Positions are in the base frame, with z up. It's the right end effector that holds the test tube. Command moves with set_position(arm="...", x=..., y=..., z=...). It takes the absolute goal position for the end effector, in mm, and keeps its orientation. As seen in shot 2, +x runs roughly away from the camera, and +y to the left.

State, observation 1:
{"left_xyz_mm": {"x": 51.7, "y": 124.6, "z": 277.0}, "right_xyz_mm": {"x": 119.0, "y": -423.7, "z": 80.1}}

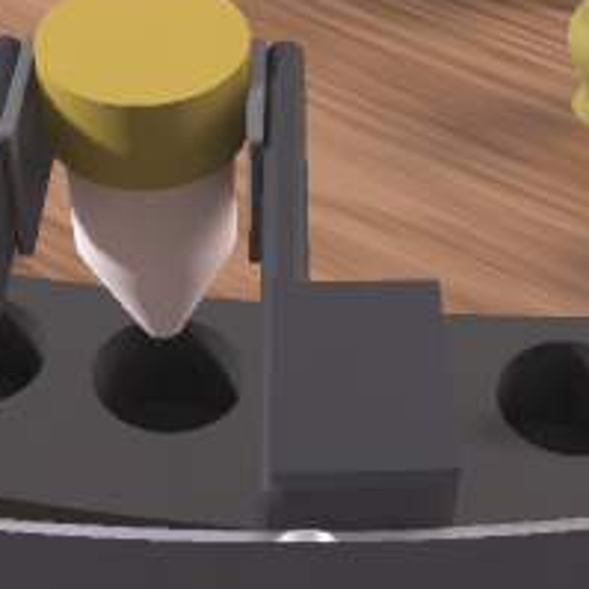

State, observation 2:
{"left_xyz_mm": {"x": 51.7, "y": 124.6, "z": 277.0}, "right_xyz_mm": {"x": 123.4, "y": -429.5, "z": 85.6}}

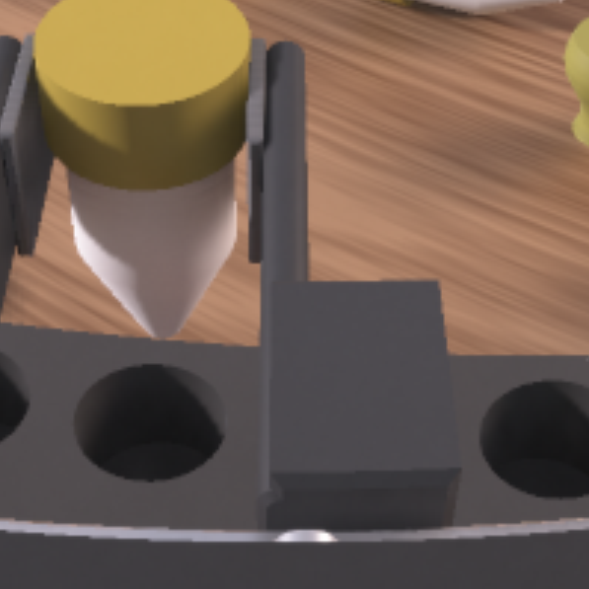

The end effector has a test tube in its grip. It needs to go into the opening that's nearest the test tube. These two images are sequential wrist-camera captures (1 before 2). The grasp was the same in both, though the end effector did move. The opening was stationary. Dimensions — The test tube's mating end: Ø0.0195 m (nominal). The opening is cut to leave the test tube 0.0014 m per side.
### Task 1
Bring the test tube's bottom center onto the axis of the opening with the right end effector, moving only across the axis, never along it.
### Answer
set_position(arm="right", x=127.9, y=-426.1, z=85.6)
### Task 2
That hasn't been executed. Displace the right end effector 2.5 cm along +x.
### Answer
set_position(arm="right", x=148.4, y=-429.5, z=85.6)
